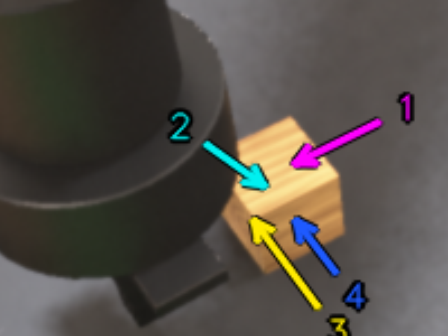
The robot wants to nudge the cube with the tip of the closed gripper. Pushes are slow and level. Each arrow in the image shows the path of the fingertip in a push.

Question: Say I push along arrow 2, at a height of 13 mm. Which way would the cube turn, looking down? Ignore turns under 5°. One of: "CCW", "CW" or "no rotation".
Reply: no rotation
